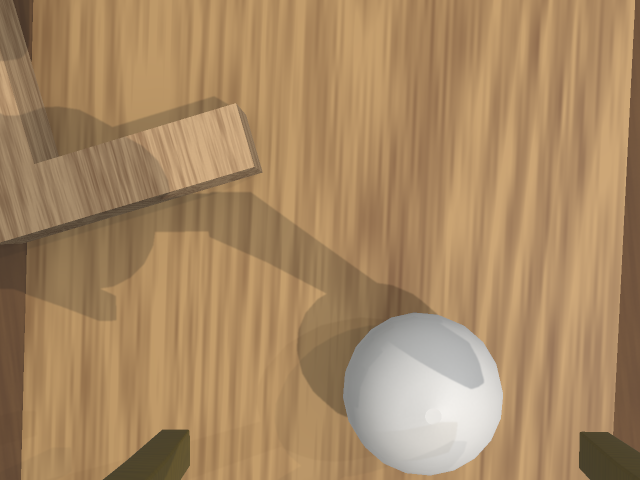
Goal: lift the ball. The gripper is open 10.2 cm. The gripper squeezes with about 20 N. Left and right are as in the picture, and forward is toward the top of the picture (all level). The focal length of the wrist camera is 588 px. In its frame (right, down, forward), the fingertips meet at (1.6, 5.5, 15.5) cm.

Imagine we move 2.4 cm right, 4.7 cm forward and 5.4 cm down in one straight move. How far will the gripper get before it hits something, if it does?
All the way

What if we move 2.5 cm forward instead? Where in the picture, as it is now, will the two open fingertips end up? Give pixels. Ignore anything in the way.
(189, 354) and (580, 354)

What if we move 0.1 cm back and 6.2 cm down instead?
(234, 387) and (512, 388)
